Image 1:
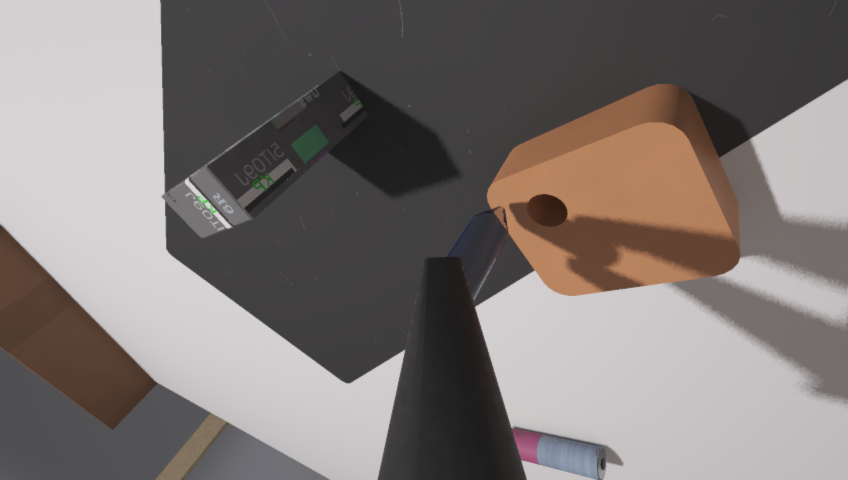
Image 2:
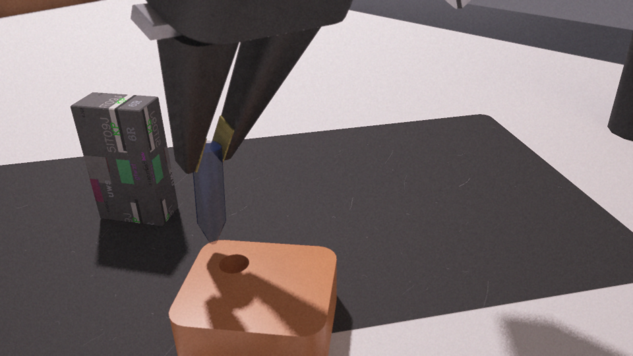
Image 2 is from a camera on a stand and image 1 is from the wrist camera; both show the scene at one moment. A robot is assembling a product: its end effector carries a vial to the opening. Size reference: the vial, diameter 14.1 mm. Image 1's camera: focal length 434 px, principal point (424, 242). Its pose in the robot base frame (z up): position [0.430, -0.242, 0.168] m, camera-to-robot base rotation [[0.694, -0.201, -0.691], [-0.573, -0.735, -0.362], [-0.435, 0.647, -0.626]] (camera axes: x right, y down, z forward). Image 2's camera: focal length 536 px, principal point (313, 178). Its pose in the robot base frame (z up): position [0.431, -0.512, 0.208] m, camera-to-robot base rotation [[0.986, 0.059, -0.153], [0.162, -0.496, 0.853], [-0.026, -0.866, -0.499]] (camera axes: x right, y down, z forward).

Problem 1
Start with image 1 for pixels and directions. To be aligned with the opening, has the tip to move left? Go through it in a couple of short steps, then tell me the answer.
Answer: Tip at (500, 210), opening at (546, 210)
Gap along the axis ≈ 5.1 mm
Pushed straight in, it lands at (505, 201)
Its miss has a component of 41.3 px left
Scale that way ≈ 2.75 px/mm
Offset = 41.3 / 2.75 = 15.0 mm
Answer: No
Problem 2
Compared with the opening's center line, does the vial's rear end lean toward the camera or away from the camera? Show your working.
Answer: Tip at (500, 210)
30 mm back along its center line: (470, 260)
If it were straight, that would be at (470, 265)
The difference has a component of 4.3 px toward the camera
At about 1.98 px/mm, that's 4.3 / 1.98 = 2.2 mm
Its rear end leans asin(2.2 / 30) = 4° that way, so its tip points away from the camera
Answer: Toward
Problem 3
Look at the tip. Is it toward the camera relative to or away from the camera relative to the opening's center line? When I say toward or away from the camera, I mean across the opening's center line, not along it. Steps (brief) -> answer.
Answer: Image 1: tip at (500, 210), opening at (546, 210)
Image 2: tip at (213, 242), opening at (234, 263)
Let g be the gap along the axis, d the offset away from image 1's camera, and s the offset to the right in image 1
s ≈ -15.0 mm
In image 1 it looks 5.8 mm out along the axis: 0.64 g + 0.76 d + 0.05 s = 5.8
In image 2 it looks 11.9 mm out along the axis: 0.79 g - 0.2 d - 0.58 s = 11.9
Solving: g = 5.1 mm, d = 4.3 mm
Answer: Away
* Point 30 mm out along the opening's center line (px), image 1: (522, 267)
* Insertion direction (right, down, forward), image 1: [0.44, -0.65, 0.63]
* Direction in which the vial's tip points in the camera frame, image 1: [0.44, -0.59, 0.68]
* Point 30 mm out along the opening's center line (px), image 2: (227, 212)
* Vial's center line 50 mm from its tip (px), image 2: (206, 151)
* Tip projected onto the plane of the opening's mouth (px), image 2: (214, 250)
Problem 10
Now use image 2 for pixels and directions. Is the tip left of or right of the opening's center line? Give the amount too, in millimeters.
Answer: Left, 8.7 mm
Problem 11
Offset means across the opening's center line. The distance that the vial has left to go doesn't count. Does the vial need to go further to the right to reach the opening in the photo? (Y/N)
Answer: Y
